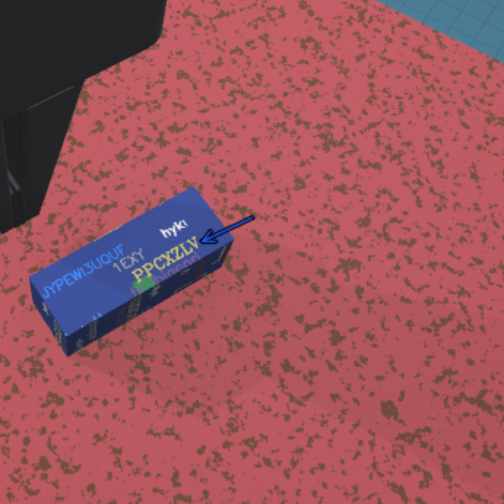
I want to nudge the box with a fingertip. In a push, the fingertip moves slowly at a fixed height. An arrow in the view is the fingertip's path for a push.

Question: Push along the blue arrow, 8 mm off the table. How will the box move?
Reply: It slides along with almost no turn.
